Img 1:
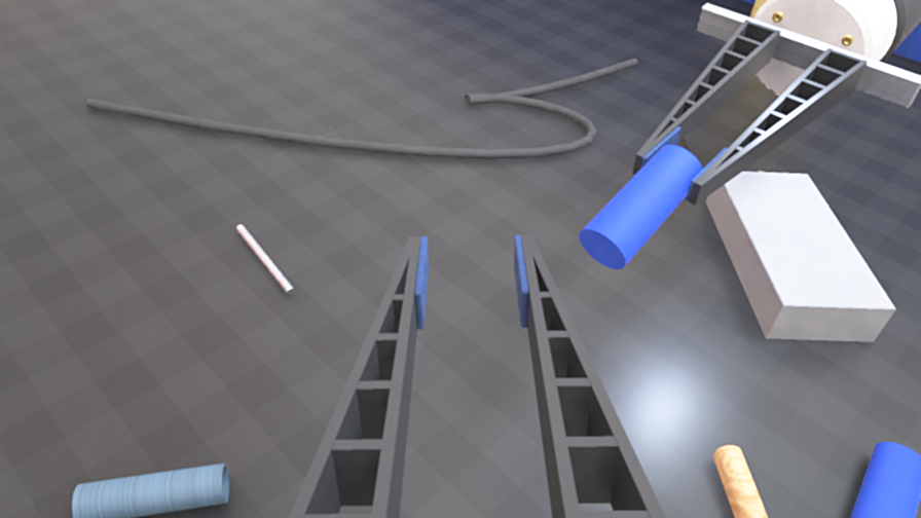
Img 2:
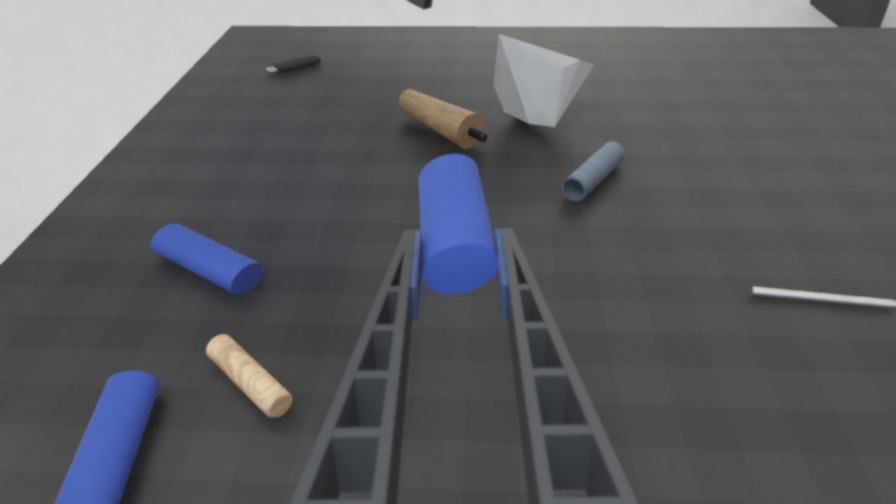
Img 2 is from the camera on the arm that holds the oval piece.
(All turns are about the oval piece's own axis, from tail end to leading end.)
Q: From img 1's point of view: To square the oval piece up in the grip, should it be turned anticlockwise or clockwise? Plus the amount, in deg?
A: Anticlockwise, 16 degrees

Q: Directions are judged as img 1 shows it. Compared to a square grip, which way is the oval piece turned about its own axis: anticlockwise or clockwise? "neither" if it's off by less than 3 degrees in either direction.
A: Clockwise

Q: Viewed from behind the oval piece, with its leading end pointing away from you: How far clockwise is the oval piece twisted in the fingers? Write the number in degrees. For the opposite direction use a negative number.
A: -16

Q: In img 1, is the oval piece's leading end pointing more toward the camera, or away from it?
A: Toward

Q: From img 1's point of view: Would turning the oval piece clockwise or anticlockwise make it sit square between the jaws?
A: Anticlockwise
